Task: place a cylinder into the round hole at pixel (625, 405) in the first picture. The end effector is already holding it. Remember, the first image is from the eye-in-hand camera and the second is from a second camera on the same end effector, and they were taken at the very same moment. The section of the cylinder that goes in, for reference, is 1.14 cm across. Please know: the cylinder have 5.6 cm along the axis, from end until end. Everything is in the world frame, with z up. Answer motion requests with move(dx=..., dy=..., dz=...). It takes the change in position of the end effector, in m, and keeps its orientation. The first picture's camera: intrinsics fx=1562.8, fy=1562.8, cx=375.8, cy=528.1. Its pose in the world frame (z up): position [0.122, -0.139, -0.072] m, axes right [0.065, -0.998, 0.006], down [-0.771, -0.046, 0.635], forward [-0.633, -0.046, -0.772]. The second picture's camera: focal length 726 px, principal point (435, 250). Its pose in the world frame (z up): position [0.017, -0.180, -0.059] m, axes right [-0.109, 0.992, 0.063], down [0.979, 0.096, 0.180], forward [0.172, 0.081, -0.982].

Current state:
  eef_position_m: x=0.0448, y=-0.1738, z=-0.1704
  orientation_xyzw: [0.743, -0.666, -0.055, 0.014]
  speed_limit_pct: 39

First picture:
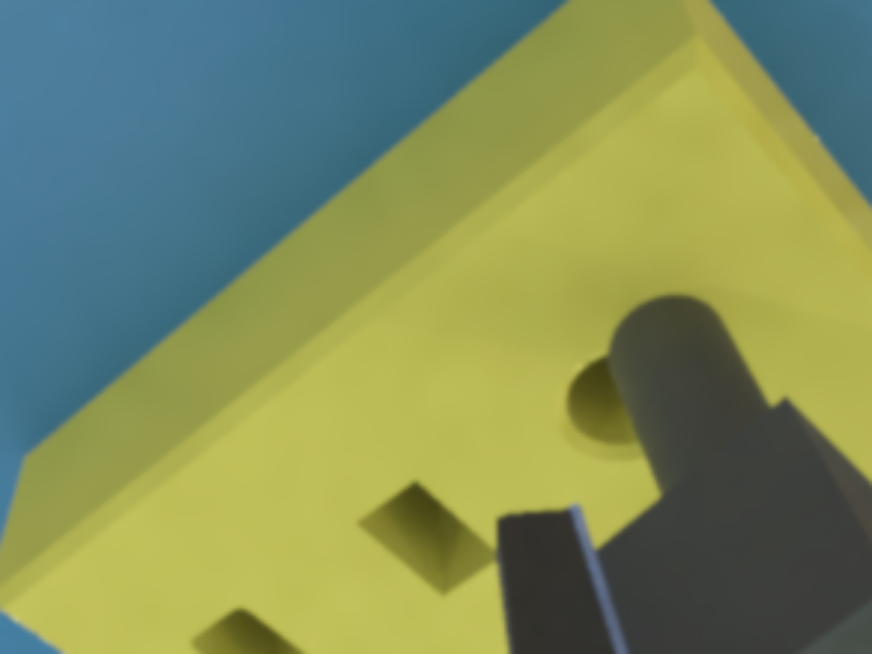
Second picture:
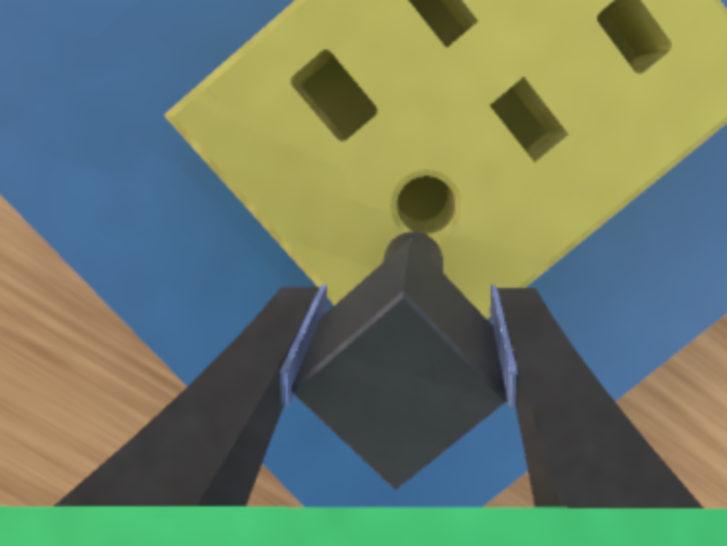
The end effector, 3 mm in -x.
move(dx=-0.0030, dy=0.0000, dz=0.0000)

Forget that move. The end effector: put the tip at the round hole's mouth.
move(dx=-0.0101, dy=0.0017, dz=-0.0051)
